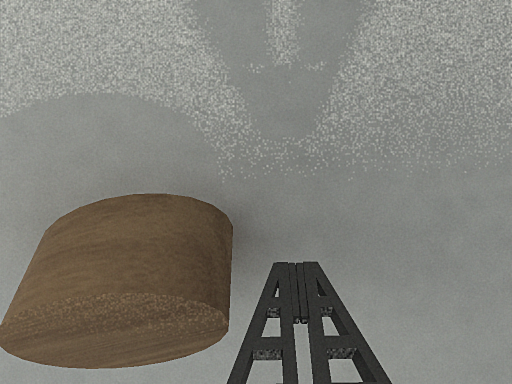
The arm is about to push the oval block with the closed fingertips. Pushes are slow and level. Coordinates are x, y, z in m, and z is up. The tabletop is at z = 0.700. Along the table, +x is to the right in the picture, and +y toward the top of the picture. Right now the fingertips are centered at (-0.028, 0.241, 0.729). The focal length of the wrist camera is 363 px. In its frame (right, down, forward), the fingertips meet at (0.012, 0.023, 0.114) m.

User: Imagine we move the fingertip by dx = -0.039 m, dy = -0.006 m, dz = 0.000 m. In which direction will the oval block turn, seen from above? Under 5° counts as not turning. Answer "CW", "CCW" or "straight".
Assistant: CCW

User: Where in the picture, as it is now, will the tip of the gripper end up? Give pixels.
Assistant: (175, 276)

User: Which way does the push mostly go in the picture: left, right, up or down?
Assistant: left

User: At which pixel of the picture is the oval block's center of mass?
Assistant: (123, 288)

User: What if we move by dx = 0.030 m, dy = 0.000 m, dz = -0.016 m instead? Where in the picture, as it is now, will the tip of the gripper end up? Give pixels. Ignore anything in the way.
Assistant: (378, 225)

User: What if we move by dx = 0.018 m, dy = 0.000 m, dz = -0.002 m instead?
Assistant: (351, 260)
